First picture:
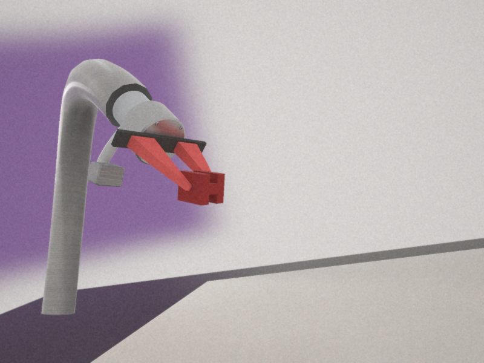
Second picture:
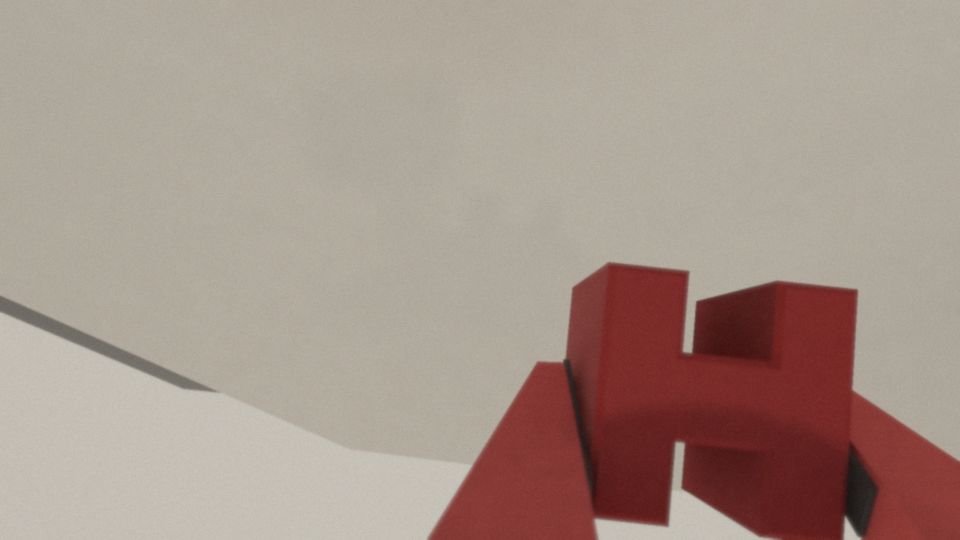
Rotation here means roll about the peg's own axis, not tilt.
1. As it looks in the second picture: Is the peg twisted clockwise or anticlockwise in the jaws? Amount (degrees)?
Clockwise, 4 degrees
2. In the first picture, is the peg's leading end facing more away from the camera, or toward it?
Toward
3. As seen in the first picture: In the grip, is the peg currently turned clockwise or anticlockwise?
Anticlockwise
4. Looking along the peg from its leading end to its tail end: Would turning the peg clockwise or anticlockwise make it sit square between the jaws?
Clockwise
